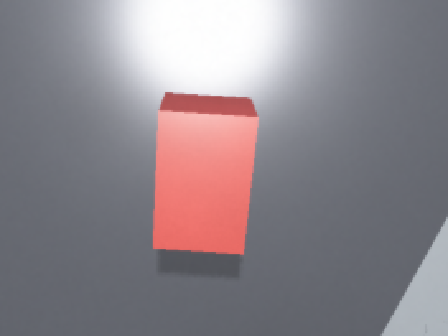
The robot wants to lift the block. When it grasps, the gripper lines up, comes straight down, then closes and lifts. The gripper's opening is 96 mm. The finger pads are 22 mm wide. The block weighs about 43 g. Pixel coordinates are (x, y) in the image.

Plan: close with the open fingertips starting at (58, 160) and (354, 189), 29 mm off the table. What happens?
It's held firmly, and lifts cleanly.
